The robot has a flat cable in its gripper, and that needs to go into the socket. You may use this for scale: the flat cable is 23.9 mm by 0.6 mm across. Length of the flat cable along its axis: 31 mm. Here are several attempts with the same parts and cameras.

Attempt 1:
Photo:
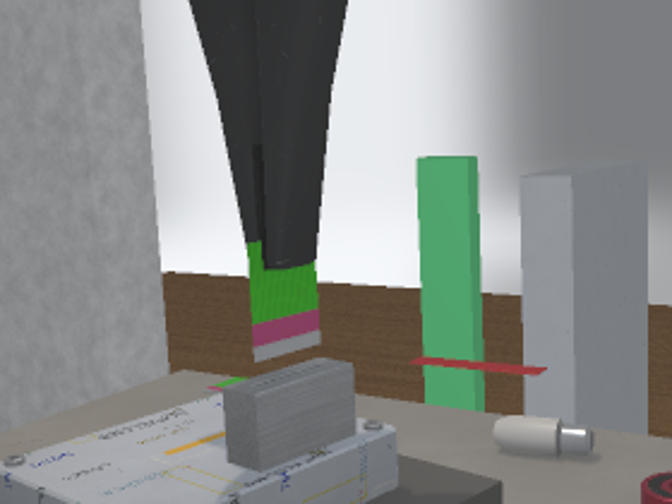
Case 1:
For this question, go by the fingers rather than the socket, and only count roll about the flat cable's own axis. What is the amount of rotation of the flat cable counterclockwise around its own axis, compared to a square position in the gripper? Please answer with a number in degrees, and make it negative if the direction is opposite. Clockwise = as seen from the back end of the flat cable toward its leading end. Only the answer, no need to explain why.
0
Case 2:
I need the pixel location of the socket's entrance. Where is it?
(289, 374)
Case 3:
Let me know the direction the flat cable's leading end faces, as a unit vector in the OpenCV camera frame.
[0.05, 0.99, 0.15]

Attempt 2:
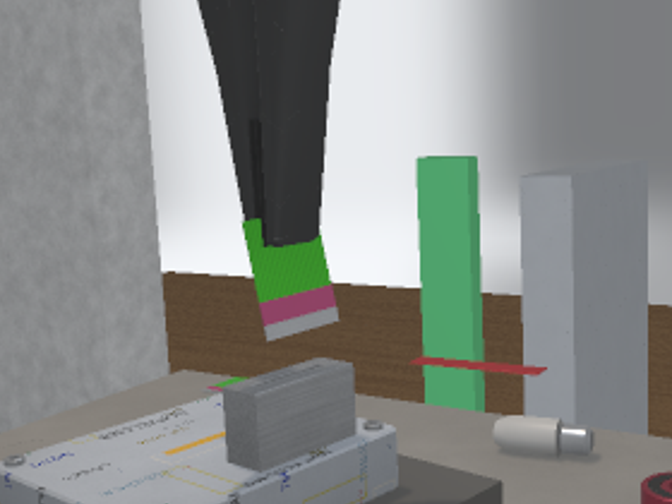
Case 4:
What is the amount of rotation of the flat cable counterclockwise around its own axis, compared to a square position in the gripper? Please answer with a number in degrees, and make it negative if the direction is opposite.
0
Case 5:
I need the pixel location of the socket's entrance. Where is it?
(289, 374)
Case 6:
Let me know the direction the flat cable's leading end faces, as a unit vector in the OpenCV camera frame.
[0.21, 0.98, 0.04]

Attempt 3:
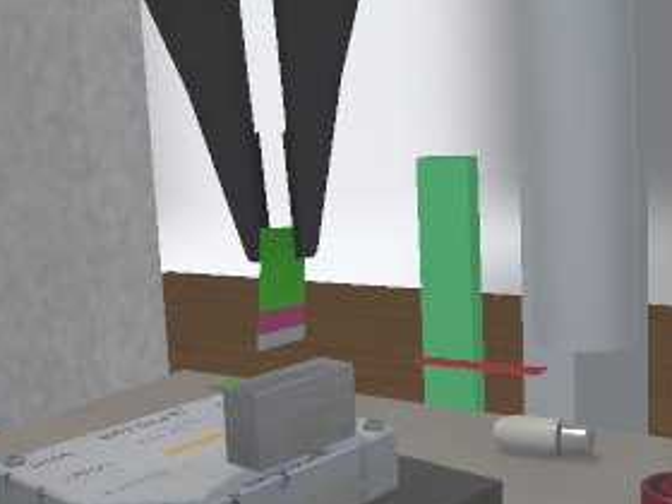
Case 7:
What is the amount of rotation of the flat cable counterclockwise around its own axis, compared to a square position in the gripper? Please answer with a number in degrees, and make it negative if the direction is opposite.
-26
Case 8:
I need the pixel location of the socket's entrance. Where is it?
(289, 374)
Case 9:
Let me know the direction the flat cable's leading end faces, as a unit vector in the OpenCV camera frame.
[-0.02, 1.00, 0.08]

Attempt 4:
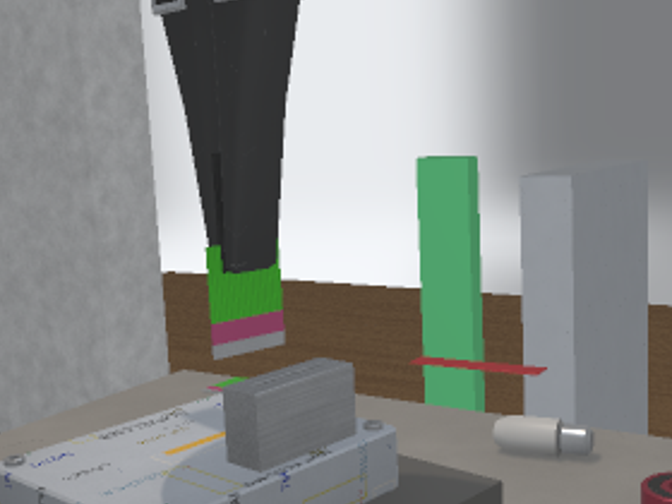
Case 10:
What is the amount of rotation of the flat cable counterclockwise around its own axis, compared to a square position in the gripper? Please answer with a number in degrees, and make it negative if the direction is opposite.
0
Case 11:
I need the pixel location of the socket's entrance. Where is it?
(289, 374)
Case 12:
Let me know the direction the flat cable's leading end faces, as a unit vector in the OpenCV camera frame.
[0.05, 0.99, 0.15]

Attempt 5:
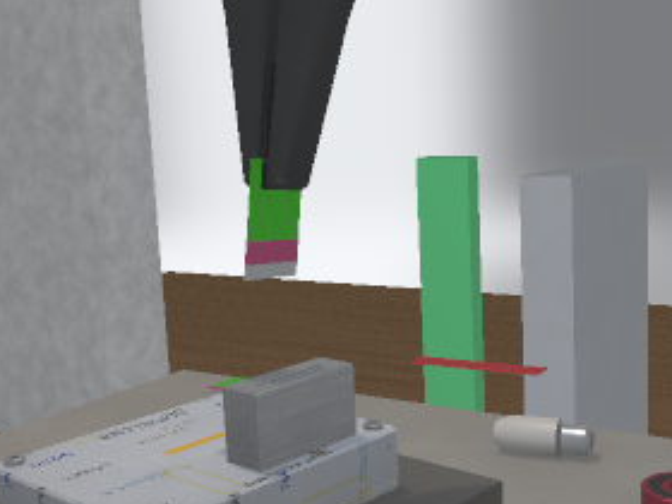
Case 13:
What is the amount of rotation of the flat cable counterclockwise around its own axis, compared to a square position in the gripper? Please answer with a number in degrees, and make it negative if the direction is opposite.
0
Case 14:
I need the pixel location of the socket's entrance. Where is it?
(289, 374)
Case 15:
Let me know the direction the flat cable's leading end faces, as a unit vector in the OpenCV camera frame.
[-0.07, 0.99, 0.10]

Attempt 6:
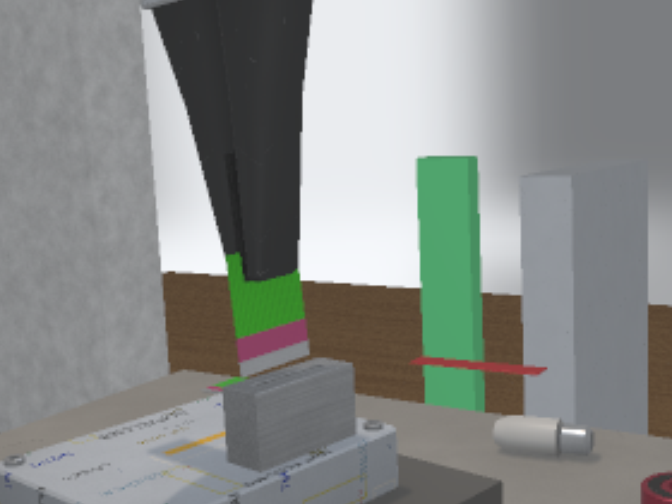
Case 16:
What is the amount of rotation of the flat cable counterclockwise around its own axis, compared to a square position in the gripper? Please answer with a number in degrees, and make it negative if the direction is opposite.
0
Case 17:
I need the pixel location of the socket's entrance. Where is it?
(289, 374)
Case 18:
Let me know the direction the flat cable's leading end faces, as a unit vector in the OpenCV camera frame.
[0.11, 0.98, 0.14]

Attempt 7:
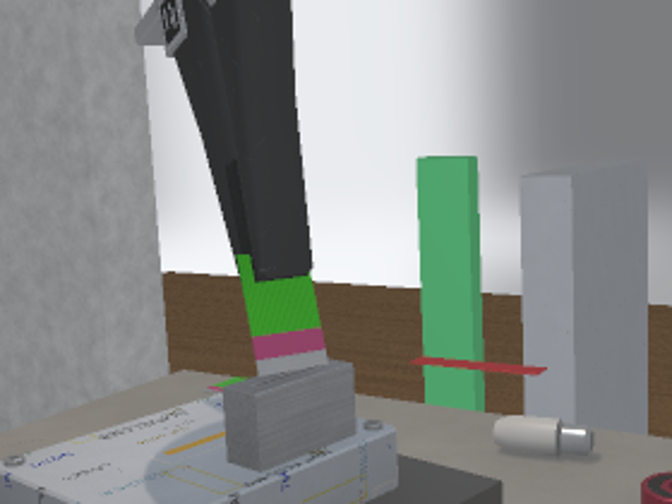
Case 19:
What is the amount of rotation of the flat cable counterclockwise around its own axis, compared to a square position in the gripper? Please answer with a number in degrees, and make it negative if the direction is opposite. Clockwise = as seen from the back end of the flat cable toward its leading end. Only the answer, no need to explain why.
17
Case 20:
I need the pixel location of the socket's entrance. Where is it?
(289, 374)
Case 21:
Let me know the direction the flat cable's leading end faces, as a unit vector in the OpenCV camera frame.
[0.19, 0.98, -0.11]

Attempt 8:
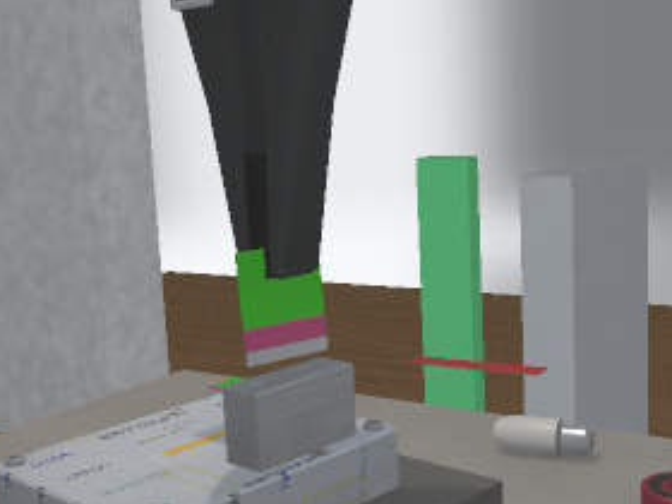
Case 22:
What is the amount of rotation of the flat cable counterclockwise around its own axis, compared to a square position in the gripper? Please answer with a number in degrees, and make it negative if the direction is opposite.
-20
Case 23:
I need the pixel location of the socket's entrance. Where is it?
(289, 374)
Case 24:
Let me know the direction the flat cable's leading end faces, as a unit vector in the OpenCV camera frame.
[0.09, 0.98, 0.19]
